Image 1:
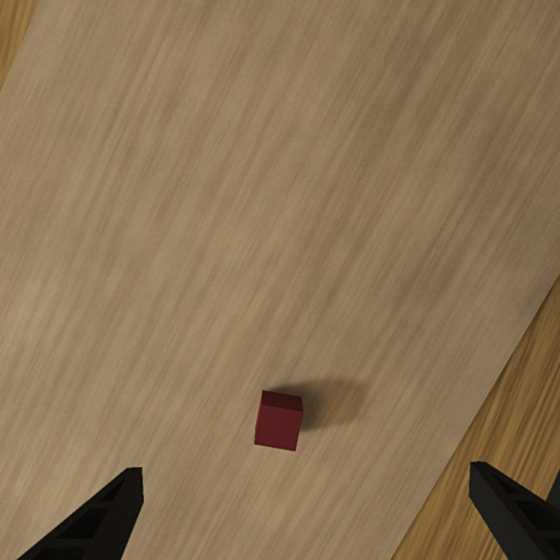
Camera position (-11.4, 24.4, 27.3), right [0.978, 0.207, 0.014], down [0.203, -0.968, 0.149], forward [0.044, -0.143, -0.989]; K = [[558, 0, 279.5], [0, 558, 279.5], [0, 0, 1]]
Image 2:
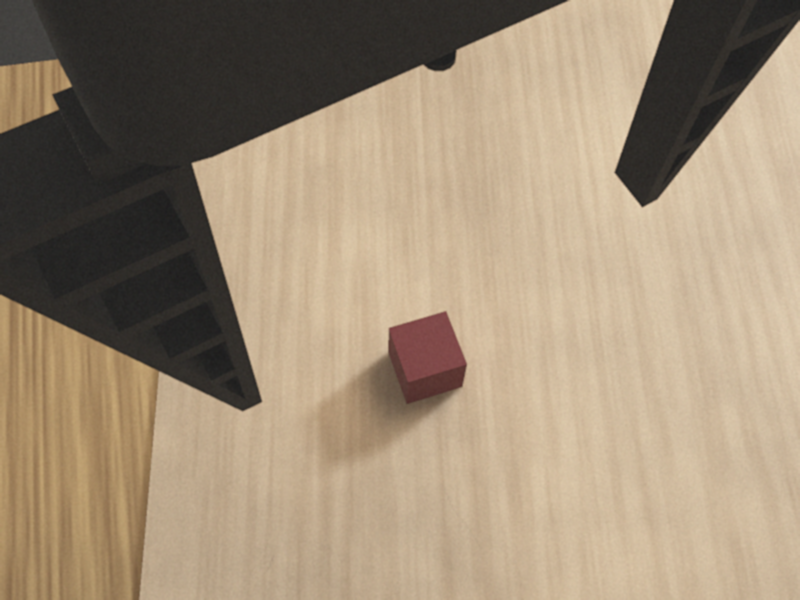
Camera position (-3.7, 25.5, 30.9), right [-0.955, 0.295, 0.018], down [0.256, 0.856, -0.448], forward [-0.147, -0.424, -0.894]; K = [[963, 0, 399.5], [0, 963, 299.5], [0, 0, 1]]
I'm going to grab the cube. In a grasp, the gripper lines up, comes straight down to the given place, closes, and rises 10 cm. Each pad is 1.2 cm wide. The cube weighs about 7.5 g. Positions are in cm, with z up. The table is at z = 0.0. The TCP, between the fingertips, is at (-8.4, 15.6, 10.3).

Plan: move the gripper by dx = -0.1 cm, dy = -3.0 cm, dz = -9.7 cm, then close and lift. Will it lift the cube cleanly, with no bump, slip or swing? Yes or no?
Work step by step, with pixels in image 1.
Open fingertips: (176, 439) and (386, 435)
Their height above the table: 0.6 cm
Way in: clear.
The fingers overlap it by 1.4 cm from their tips.
Width at the pads: 2.0 cm
Once gripped, the pads press on it about 5° from head-on.
Weight: about 7.5 g
Center of mass: (278, 419), 0.9 cm horizontally from the middle of where it's gripped
The pads can hold that.
Answer: Yes

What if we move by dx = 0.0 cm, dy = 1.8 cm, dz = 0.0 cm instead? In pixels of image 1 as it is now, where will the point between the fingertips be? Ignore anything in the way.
(318, 430)

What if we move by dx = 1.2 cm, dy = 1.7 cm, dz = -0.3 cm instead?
(353, 437)

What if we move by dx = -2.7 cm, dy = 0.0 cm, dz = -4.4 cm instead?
(233, 413)

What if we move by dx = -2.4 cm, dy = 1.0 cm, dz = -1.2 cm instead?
(242, 424)

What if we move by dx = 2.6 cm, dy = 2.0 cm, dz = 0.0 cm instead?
(398, 438)

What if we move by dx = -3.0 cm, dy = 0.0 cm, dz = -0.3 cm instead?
(216, 459)

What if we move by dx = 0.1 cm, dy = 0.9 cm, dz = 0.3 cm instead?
(316, 461)
